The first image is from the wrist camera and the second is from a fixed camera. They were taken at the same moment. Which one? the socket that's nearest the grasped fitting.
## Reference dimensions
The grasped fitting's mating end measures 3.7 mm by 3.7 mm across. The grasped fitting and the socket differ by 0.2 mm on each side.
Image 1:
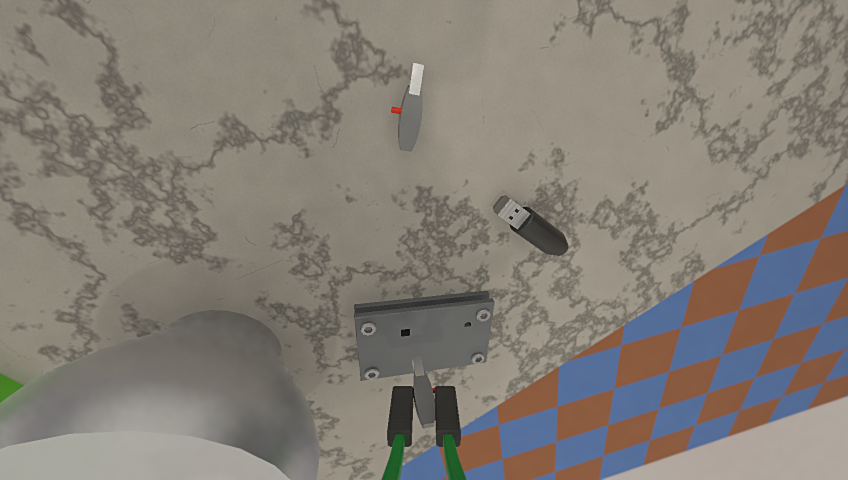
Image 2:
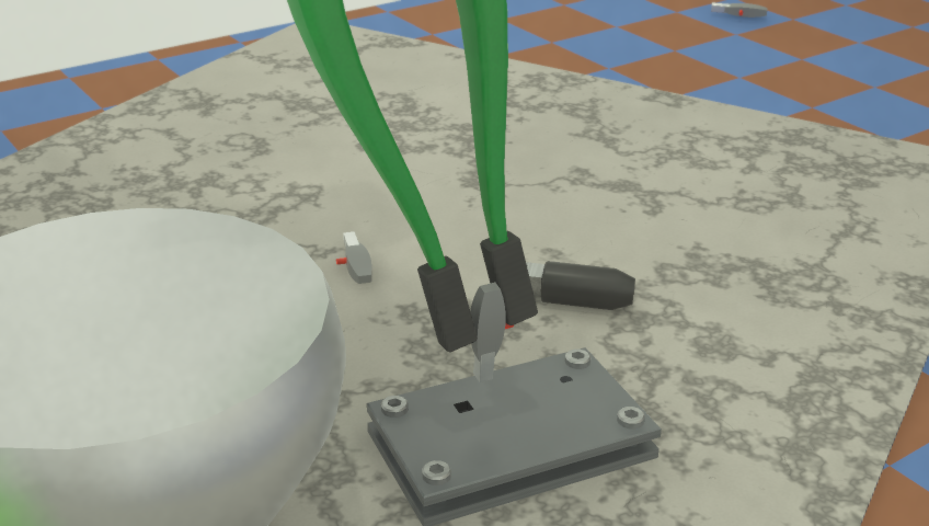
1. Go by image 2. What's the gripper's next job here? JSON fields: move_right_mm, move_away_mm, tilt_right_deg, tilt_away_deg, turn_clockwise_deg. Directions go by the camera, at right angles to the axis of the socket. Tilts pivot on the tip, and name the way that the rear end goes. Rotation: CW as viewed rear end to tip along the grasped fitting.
{"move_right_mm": -4.7, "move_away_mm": 3.0, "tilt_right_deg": -2, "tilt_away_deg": 7, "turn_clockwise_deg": 0}
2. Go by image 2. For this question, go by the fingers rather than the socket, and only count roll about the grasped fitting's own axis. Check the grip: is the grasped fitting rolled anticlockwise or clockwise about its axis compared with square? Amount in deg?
Hard to tell from this view: probably between 8.0° clockwise and 20.0° anticlockwise. I'd look again from closer, or from another side.
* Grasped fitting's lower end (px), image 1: (416, 359)
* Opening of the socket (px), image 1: (405, 332)
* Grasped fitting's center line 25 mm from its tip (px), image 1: (427, 418)
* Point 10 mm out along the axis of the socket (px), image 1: (408, 349)
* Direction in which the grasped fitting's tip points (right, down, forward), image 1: [-0.18, -0.54, 0.82]
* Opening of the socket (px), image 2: (463, 406)
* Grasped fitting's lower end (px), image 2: (483, 376)
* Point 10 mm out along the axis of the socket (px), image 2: (463, 374)
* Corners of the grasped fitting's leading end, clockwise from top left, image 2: (473, 373), (486, 369), (493, 379), (479, 383)
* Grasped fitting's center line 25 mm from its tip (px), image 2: (489, 296)
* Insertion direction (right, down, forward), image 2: [-0.01, 0.86, 0.50]
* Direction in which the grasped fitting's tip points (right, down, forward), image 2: [-0.05, 0.80, 0.60]
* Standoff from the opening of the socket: 11.7 mm
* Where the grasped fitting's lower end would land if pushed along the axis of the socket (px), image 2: (482, 414)
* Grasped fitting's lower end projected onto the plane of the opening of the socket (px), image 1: (412, 339)
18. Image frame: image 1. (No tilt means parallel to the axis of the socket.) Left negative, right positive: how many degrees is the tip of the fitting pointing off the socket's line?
1.8°
